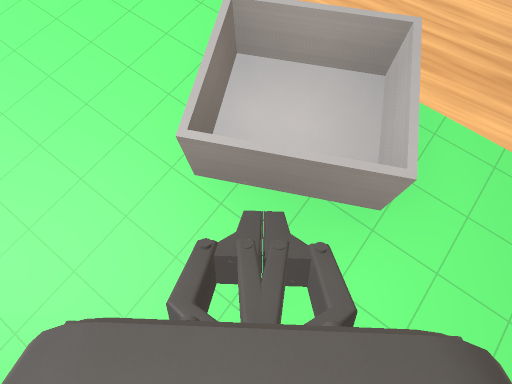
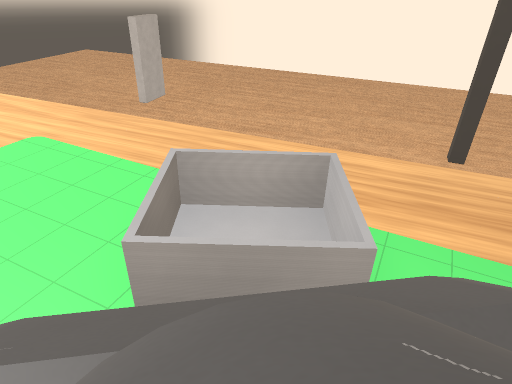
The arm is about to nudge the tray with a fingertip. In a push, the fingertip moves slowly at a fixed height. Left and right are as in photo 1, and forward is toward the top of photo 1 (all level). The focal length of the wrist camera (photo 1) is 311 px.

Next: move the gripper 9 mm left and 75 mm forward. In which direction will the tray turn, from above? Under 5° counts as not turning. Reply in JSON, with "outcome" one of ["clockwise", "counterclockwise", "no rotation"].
{"outcome": "clockwise"}

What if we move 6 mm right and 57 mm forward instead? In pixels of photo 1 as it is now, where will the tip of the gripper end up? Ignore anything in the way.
(274, 116)

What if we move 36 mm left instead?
(182, 224)

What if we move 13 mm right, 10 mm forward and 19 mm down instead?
(288, 214)

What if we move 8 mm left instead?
(245, 224)

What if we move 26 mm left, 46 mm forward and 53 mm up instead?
(187, 52)

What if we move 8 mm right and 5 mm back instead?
(280, 235)
